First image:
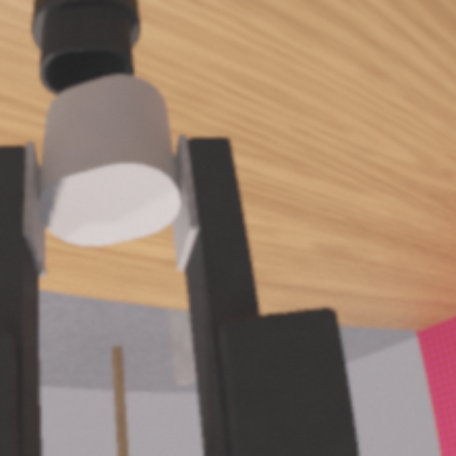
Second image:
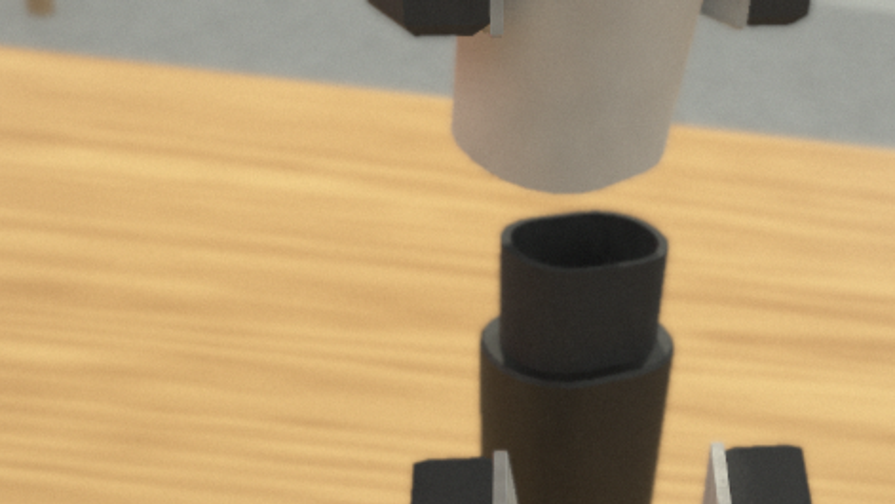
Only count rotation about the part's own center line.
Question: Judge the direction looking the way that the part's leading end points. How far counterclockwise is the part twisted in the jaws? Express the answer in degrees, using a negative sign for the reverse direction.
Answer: 20

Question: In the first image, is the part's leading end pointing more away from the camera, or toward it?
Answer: Away

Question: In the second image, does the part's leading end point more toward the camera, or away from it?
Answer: Away
